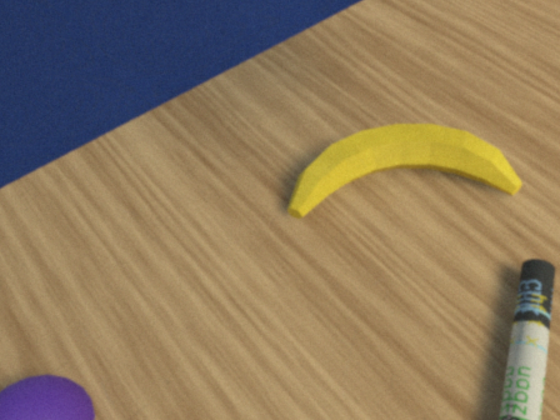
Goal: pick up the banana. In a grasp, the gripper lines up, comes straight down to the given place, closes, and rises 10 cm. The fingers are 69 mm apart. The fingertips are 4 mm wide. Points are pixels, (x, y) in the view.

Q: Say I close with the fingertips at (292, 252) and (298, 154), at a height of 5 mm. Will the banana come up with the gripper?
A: No
